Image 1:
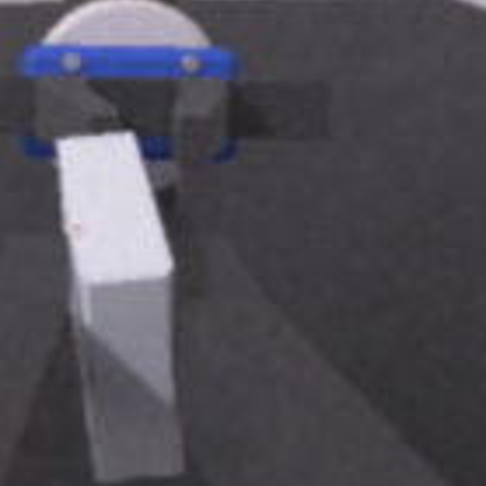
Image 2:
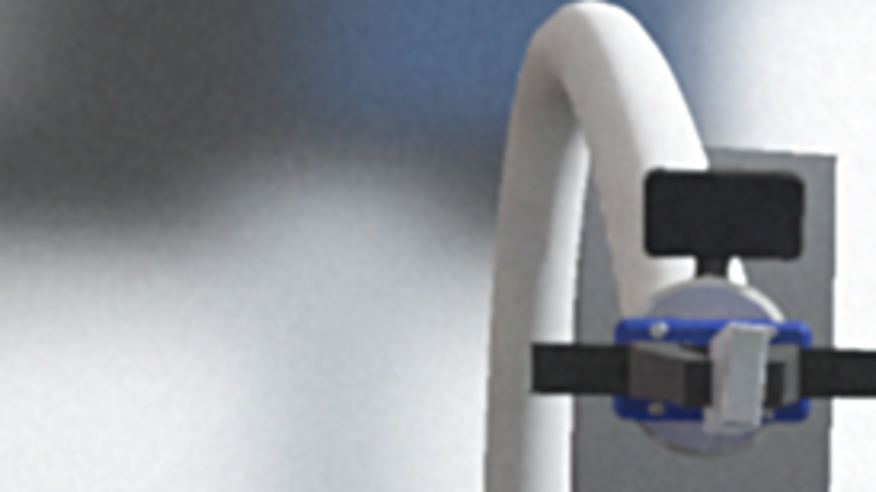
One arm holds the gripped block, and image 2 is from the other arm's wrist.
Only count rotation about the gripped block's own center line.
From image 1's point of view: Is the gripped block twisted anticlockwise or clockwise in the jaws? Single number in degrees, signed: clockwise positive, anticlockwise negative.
-4.6

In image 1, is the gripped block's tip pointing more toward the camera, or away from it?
away
